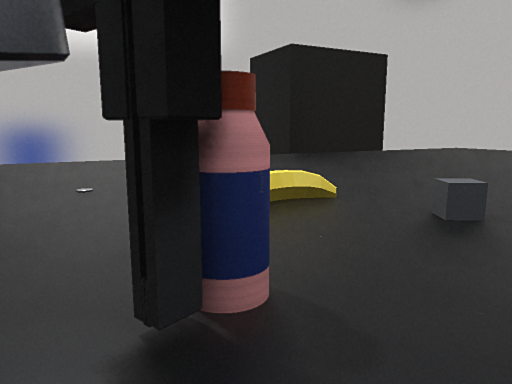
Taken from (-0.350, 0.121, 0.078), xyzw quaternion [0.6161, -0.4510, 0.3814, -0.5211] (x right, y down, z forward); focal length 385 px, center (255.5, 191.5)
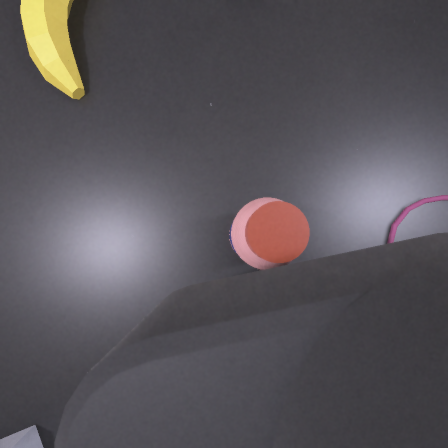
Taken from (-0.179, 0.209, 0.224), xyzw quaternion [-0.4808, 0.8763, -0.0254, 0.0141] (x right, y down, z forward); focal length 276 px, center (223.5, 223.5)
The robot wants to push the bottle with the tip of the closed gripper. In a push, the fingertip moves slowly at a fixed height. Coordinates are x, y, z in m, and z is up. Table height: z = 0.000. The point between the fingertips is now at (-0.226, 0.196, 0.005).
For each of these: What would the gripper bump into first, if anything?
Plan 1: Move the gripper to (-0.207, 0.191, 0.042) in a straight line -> The bottle
